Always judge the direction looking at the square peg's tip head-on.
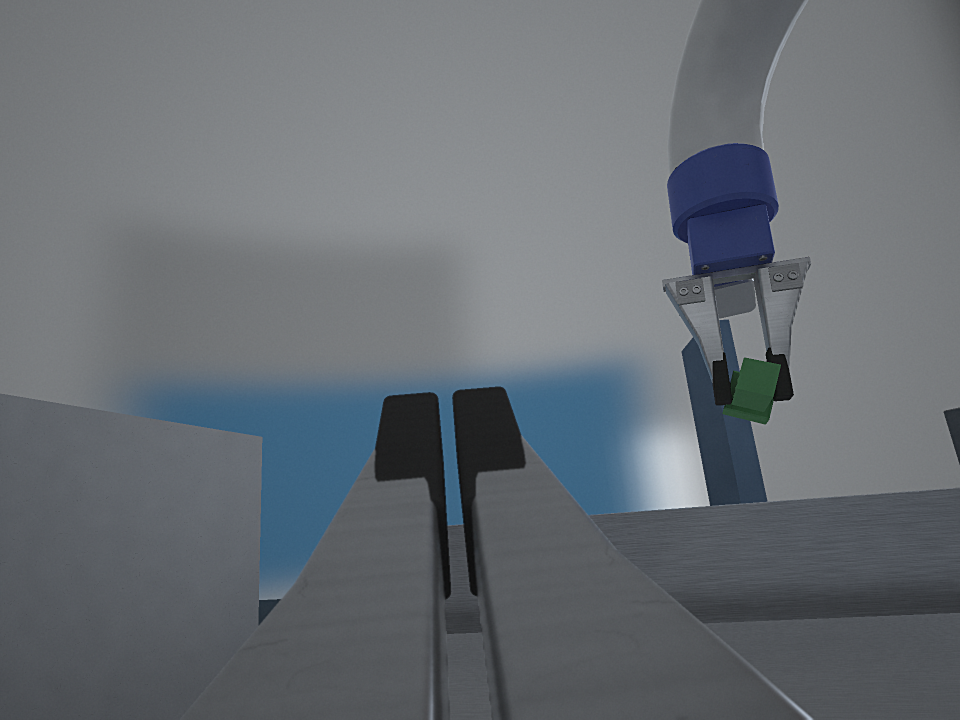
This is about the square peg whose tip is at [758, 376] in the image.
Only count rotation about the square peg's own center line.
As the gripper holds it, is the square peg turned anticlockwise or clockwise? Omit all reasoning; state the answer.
clockwise
